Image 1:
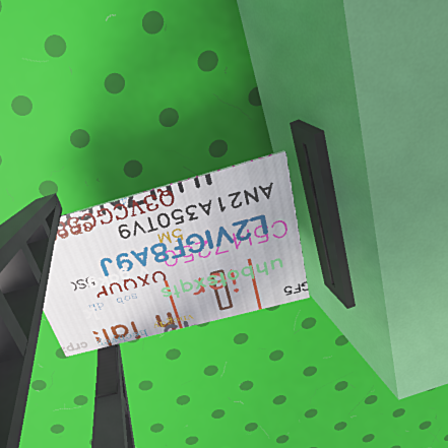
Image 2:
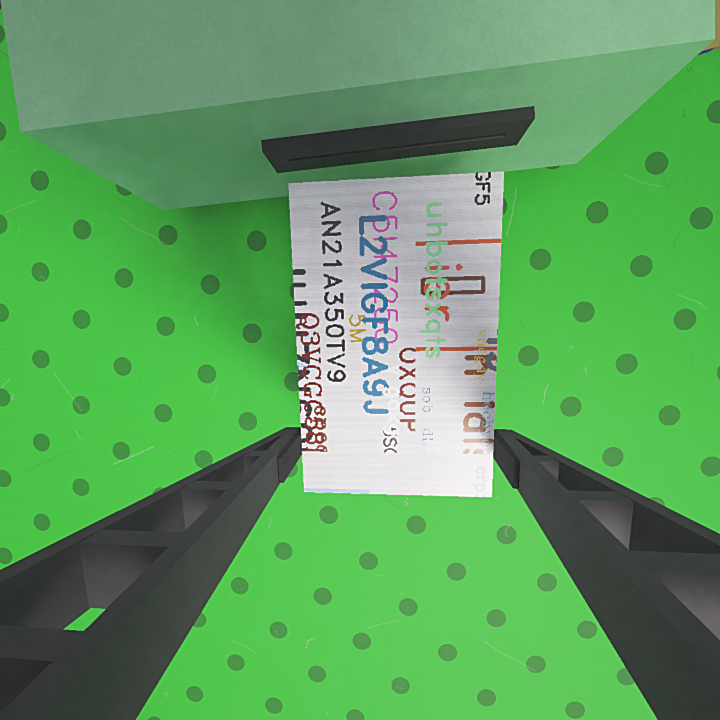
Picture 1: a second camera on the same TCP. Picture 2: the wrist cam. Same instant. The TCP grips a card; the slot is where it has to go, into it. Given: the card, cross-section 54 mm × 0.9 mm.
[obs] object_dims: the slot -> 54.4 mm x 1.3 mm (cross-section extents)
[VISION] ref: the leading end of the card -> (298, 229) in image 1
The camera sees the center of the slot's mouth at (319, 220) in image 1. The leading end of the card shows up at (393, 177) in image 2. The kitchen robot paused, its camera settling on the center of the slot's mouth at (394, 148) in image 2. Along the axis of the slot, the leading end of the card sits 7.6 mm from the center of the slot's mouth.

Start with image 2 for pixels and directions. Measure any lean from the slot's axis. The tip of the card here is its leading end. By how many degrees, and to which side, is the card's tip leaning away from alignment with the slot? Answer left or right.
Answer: 4 degrees, right
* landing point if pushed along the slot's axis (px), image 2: (390, 146)
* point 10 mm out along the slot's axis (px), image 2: (397, 189)
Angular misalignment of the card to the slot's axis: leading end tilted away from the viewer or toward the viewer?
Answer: toward
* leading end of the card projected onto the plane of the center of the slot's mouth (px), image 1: (322, 220)
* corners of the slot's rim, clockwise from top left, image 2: (292, 159), (500, 134), (499, 137), (293, 161)
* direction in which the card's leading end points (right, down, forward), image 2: [-0.02, -0.99, -0.16]
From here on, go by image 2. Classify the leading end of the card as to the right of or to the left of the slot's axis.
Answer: left
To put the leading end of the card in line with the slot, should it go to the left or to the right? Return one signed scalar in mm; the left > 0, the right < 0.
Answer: -0.8
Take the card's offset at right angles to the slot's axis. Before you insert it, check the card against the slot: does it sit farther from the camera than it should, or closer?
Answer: Closer
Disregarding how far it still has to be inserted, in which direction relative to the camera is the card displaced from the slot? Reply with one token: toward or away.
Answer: toward
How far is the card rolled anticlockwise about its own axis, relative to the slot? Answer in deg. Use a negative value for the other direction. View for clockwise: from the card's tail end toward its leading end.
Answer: 1
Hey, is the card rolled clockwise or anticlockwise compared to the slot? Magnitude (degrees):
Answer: anticlockwise, 1 degree
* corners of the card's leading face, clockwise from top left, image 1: (285, 154), (286, 155), (309, 294), (307, 292)
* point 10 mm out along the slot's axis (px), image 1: (288, 232)
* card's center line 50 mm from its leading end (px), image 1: (141, 271)
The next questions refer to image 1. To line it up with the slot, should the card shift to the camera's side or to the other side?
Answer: the other side
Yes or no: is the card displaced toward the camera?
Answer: Yes
